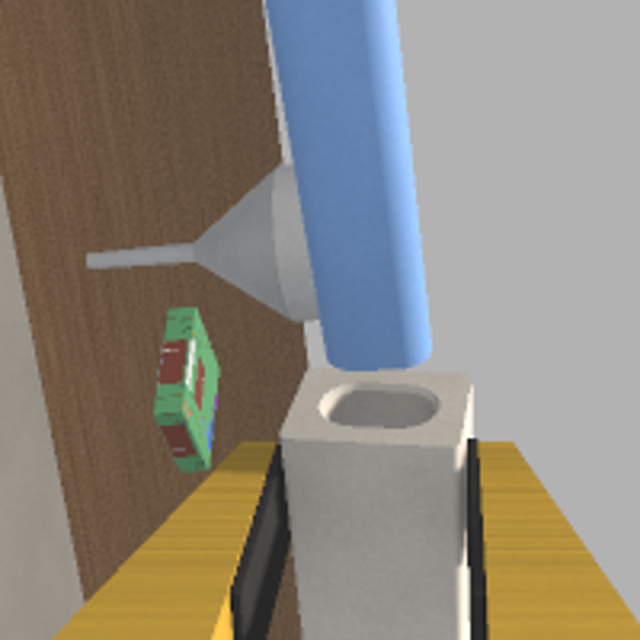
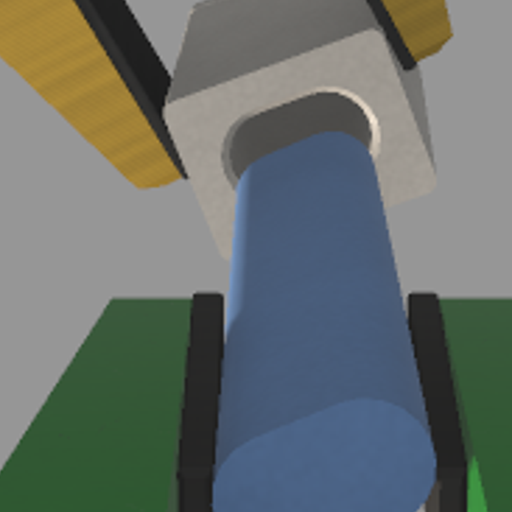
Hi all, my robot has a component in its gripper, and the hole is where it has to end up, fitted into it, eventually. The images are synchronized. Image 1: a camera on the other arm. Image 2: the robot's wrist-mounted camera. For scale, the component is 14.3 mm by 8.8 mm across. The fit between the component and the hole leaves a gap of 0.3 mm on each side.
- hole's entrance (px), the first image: [379, 404]
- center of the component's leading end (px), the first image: [379, 351]
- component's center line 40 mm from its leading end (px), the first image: [338, 59]
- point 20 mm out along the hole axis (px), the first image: [371, 271]
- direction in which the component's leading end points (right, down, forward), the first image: [0.08, 0.82, 0.57]
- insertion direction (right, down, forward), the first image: [0.02, 0.86, 0.51]
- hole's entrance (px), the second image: [300, 147]
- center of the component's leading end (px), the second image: [306, 185]
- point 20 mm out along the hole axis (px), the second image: [297, 210]
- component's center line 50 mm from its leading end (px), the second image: [314, 329]
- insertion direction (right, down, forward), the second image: [0.02, -0.33, 0.94]
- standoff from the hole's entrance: 7.3 mm
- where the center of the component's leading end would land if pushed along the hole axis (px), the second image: [306, 163]
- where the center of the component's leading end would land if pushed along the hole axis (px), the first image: [381, 397]
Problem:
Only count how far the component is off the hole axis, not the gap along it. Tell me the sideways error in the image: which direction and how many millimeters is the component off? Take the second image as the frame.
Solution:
Right, 0.7 mm
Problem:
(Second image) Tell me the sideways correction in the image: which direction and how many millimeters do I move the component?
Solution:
Left, 0.7 mm
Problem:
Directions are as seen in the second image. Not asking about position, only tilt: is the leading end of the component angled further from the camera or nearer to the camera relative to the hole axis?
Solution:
further
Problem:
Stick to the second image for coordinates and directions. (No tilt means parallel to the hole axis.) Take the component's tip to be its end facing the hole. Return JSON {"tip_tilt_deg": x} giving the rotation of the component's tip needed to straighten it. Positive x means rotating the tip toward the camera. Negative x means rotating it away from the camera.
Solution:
{"tip_tilt_deg": 5}
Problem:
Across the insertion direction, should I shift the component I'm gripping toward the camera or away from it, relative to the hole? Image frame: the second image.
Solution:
I should shift it toward the camera.
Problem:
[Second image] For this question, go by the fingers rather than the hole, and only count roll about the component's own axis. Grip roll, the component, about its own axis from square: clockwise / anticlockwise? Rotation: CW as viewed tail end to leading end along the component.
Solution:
anticlockwise
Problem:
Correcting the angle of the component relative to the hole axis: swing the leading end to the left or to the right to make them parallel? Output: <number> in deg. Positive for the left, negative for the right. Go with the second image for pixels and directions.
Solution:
-1
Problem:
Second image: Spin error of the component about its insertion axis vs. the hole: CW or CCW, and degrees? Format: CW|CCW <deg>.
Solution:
CCW 2
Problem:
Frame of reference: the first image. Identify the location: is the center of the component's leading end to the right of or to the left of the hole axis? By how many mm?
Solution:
right, 0.4 mm
